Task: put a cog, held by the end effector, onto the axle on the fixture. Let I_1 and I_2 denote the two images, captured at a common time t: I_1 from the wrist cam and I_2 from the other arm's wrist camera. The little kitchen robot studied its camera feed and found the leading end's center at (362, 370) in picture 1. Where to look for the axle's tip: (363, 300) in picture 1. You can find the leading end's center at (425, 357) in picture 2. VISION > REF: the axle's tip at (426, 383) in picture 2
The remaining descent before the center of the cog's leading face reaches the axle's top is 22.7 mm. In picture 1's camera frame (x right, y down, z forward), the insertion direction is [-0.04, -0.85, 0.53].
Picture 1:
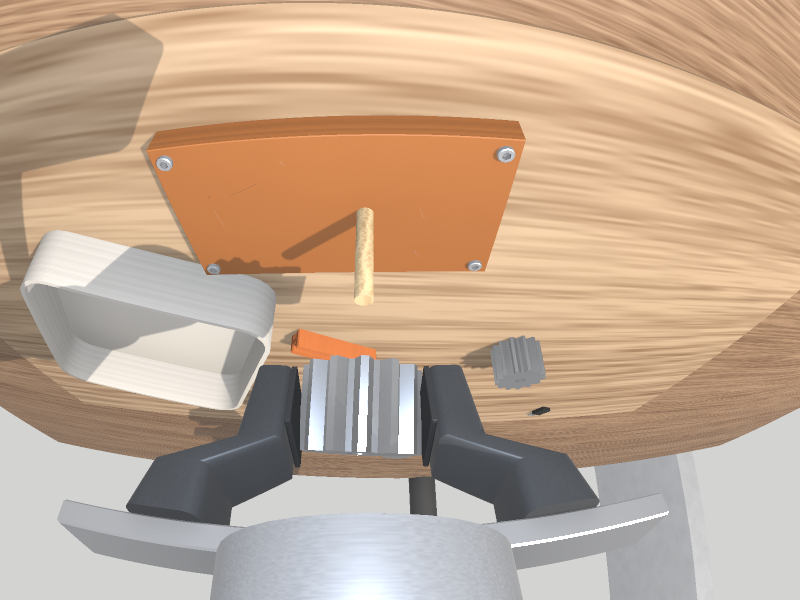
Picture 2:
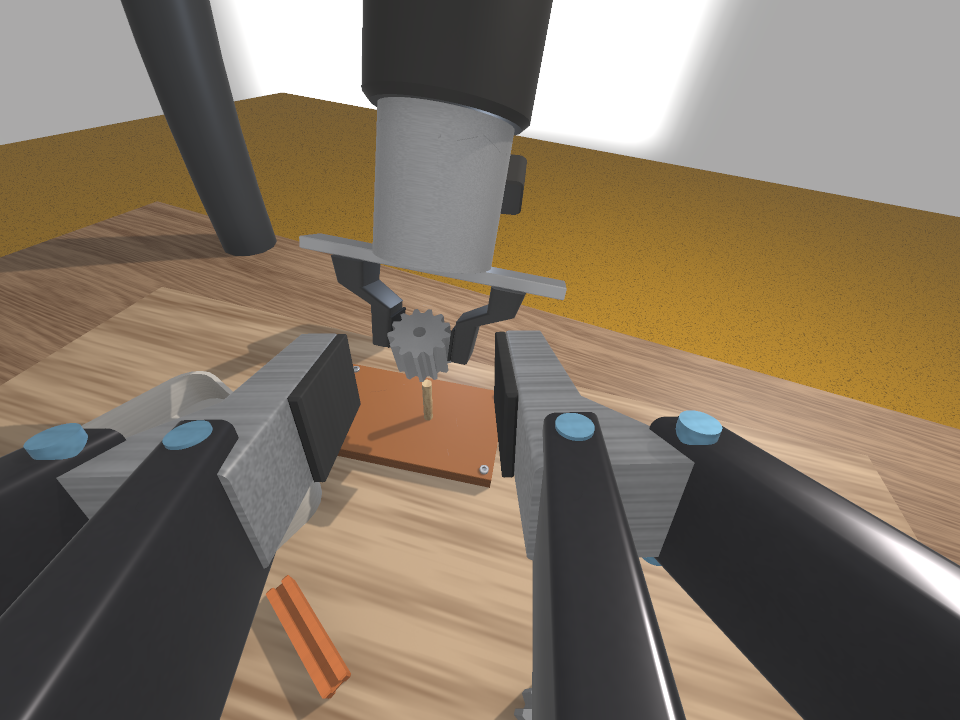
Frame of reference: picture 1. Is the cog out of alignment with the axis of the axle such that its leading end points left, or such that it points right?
Right

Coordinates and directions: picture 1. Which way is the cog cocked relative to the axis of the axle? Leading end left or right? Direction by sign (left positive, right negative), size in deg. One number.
-2
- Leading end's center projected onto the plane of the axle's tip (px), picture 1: (363, 300)
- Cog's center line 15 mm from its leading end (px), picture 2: (421, 341)
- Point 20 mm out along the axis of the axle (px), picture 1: (363, 361)
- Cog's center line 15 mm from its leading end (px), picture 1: (360, 424)
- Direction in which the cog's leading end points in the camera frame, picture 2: [0.00, 0.58, 0.81]
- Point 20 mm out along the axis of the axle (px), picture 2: (425, 360)

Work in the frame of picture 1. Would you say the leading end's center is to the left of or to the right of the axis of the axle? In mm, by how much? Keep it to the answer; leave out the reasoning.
Left, 0.2 mm
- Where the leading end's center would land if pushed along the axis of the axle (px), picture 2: (426, 383)

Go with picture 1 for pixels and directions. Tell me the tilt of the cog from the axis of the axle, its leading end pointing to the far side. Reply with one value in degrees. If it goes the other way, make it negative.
-10

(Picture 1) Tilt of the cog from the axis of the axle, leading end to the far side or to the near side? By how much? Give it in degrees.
Near side, 10°
